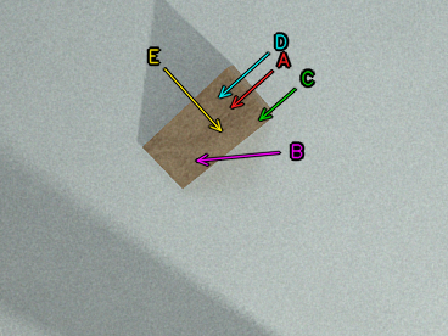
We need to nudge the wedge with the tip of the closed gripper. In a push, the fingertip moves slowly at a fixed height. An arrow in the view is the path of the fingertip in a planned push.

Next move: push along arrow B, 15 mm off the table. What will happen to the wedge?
It slides, and turns clockwise by about 15° (seen from above).
